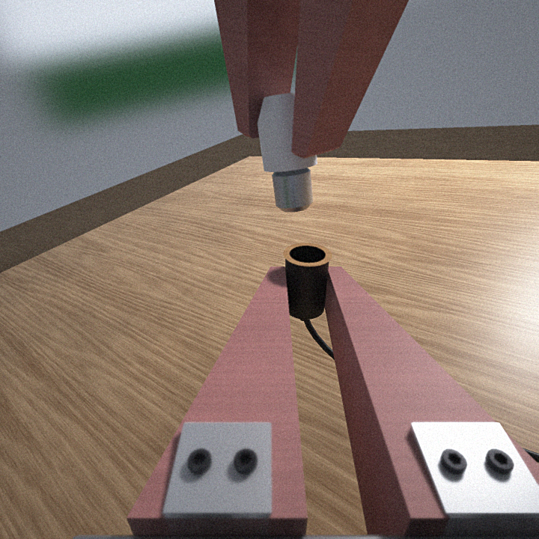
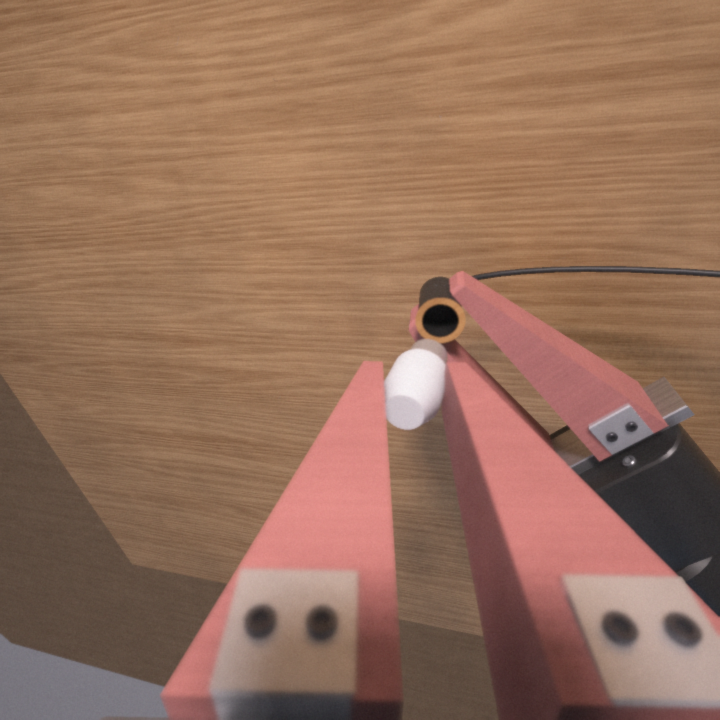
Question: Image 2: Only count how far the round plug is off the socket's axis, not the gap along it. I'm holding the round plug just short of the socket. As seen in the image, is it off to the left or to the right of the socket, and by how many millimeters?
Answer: To the left, 3.8 mm
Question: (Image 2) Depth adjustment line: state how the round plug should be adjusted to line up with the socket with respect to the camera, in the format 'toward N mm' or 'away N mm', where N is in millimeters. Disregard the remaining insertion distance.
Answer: toward 3.7 mm
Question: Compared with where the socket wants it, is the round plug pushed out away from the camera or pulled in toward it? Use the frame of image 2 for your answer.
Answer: Pushed out
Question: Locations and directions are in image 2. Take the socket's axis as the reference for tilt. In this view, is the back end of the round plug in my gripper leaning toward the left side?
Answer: Yes
